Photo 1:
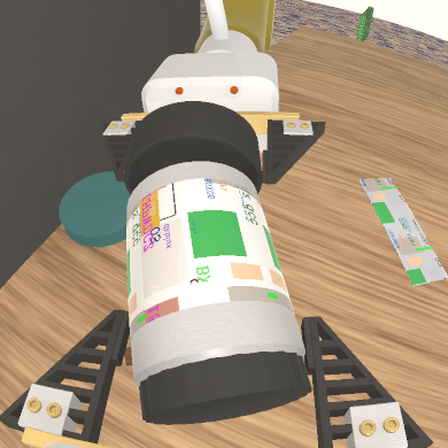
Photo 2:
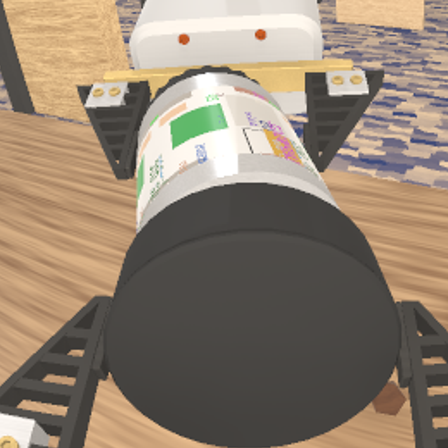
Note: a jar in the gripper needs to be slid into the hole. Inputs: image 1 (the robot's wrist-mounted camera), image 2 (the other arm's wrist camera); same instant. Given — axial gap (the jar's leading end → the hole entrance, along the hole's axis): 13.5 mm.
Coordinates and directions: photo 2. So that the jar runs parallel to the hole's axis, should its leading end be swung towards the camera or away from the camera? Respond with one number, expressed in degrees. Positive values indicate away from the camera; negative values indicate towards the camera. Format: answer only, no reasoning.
-6

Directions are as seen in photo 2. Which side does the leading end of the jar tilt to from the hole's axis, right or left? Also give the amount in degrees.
right, 9°
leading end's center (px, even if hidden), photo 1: [192, 207]
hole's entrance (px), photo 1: [193, 185]
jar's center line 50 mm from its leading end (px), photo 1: [208, 303]
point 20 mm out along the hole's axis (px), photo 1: [192, 219]
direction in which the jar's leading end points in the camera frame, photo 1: [-0.21, -0.76, 0.61]
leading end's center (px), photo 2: [248, 270]
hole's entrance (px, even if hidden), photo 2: [250, 299]
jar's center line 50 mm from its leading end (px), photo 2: [223, 181]
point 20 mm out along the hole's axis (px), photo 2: [247, 257]
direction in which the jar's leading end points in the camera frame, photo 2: [0.26, 0.46, -0.85]
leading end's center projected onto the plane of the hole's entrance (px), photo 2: [250, 299]
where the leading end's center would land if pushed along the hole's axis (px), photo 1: [193, 185]
